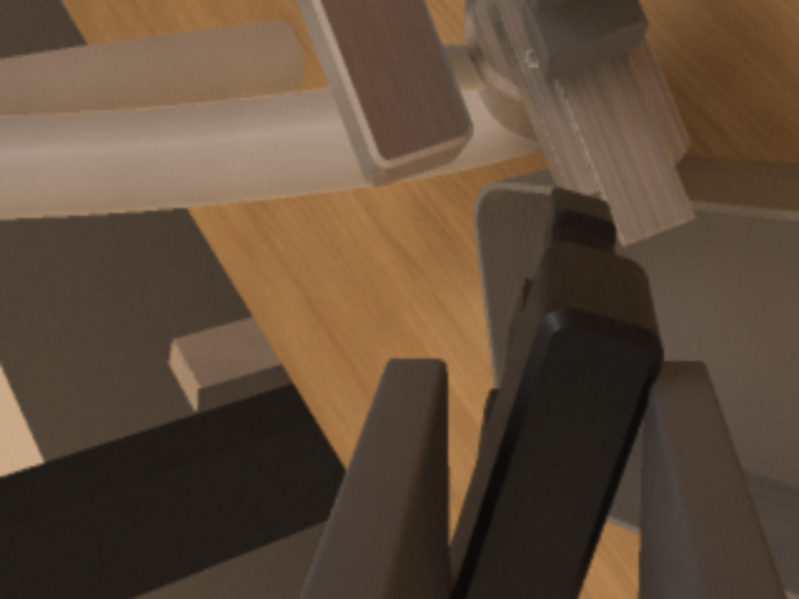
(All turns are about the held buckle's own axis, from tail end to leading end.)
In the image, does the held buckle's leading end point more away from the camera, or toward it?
away

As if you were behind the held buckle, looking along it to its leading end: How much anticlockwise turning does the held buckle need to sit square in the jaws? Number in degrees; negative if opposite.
16

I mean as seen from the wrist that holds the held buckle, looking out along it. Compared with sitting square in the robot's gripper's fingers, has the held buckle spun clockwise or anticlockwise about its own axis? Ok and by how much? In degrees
clockwise, 16°

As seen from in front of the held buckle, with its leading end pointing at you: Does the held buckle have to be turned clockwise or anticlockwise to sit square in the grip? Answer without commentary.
clockwise
